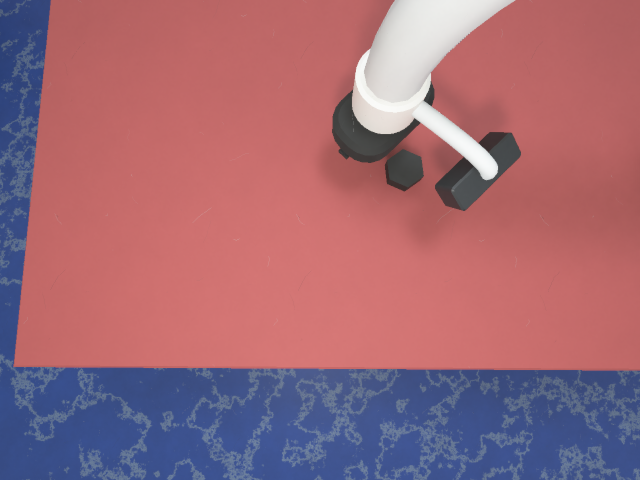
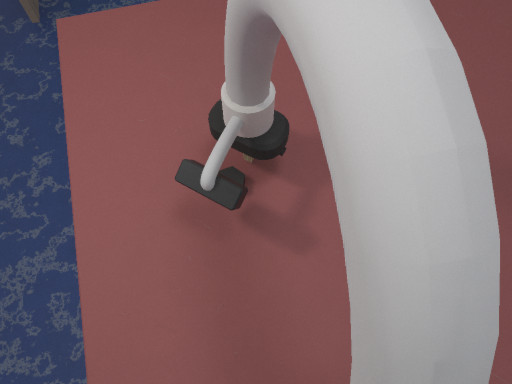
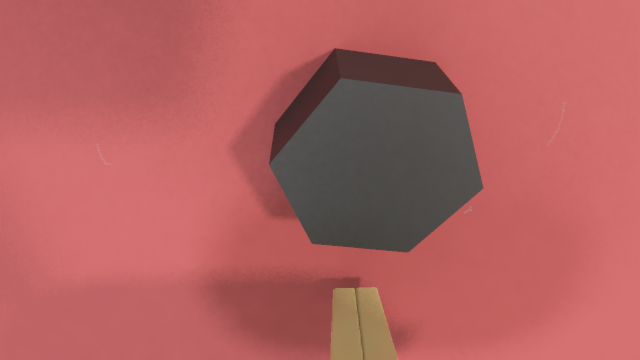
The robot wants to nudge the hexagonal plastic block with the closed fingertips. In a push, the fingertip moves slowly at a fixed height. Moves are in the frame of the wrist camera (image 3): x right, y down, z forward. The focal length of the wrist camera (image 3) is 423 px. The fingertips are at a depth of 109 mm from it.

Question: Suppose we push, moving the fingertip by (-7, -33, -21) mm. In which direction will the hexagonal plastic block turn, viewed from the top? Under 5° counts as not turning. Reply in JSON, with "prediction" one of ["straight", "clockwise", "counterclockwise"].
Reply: {"prediction": "clockwise"}

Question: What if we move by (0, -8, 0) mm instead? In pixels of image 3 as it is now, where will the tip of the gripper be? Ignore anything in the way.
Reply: (354, 270)
